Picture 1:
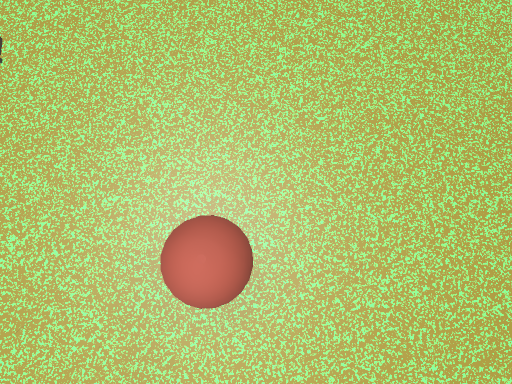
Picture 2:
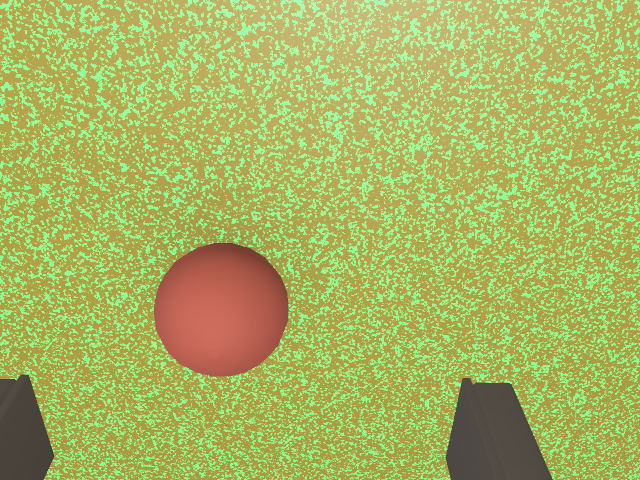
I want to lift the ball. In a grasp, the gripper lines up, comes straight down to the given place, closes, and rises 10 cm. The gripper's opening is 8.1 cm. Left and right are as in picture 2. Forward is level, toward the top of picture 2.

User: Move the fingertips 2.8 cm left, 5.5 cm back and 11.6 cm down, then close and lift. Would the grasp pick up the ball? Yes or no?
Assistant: Yes
